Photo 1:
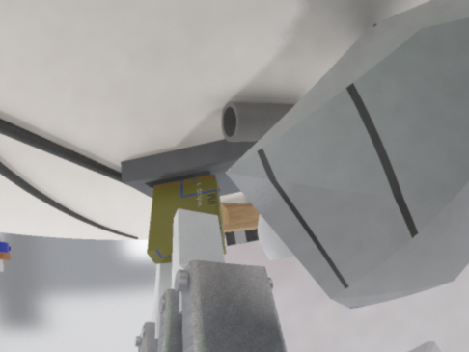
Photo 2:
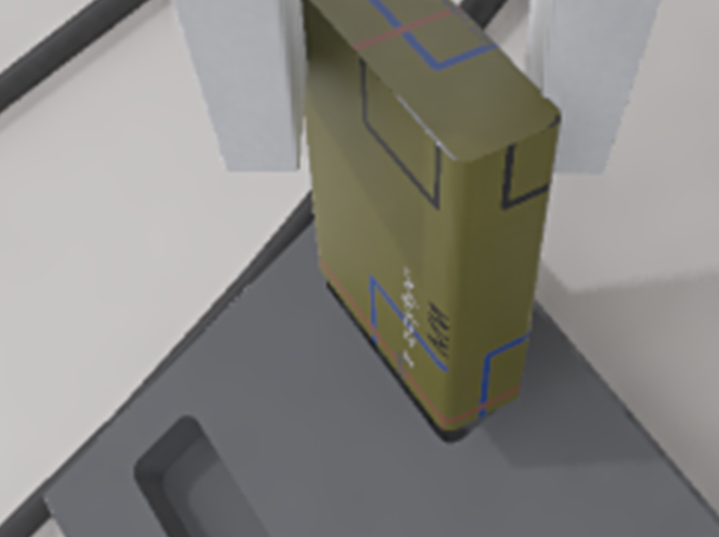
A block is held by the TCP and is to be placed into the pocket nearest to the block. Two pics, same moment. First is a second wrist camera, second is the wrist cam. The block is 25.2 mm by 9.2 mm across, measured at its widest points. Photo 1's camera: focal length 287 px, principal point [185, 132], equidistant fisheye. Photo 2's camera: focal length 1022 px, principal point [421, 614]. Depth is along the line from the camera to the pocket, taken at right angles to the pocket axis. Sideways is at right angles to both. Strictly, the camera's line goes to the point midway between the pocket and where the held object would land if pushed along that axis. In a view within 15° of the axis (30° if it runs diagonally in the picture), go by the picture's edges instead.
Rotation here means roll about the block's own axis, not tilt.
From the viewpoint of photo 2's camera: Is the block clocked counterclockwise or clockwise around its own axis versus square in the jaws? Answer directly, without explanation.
Counterclockwise
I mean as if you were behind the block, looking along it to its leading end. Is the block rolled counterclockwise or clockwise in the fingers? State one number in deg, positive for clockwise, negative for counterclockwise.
-32
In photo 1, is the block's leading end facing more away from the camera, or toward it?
Away
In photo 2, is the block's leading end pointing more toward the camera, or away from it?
Away
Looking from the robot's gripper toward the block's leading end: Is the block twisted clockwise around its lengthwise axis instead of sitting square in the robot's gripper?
No
